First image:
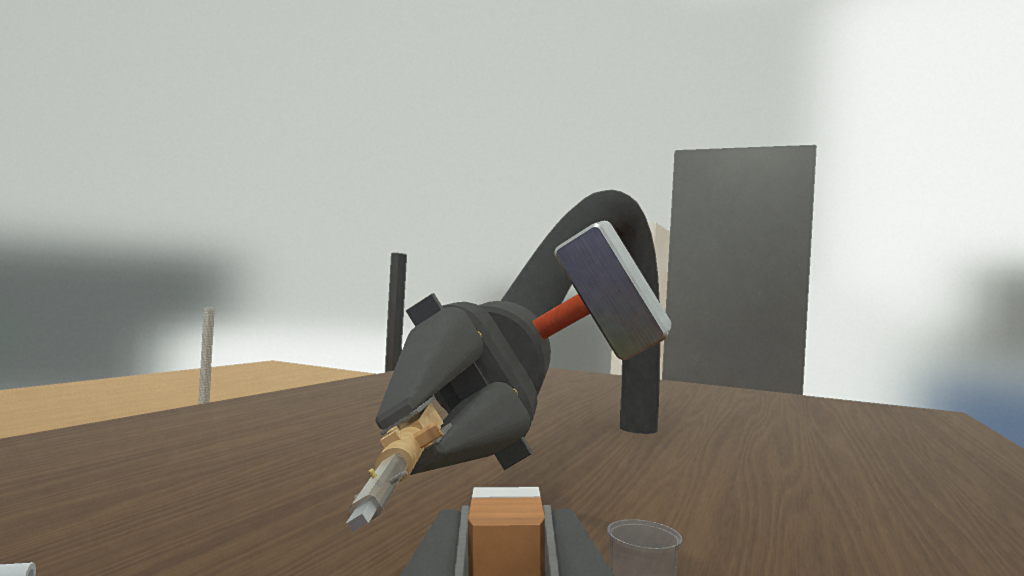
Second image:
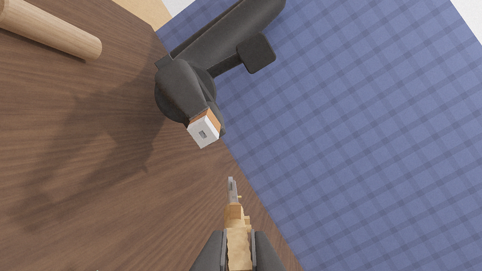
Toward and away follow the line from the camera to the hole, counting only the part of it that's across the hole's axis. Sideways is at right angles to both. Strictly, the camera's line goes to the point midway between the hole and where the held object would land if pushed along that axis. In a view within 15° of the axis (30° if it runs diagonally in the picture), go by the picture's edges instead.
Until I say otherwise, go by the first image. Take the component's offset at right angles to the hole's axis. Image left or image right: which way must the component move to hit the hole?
Image right
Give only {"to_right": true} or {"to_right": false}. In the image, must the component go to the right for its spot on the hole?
{"to_right": true}
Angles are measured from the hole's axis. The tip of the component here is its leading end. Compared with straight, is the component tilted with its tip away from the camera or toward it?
It's tilted with its tip away from the camera.
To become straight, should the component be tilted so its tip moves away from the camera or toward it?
It should be tilted so its tip moves toward the camera.
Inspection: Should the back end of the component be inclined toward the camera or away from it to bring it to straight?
The back end should be inclined 8° away from the camera.
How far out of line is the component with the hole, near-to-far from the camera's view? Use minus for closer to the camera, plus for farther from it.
+14.2 mm
